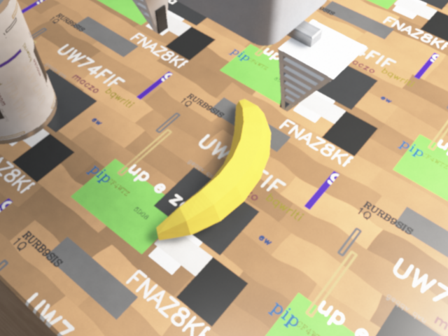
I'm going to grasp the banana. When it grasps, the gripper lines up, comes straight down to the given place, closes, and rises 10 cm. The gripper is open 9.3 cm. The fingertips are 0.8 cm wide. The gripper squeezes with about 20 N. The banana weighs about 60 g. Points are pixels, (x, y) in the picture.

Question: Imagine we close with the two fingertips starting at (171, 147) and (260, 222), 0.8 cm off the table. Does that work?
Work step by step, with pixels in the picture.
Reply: Way in: clear.
The fingers overlap it by 1.7 cm from their tips.
Width at the pads: 2.9 cm
Once gripped, the pads press on it head-on.
Weight: about 60 g
Center of mass: (232, 168), 2.0 cm horizontally from the middle of where it's gripped
The pads can hold that.
Answer: Yes
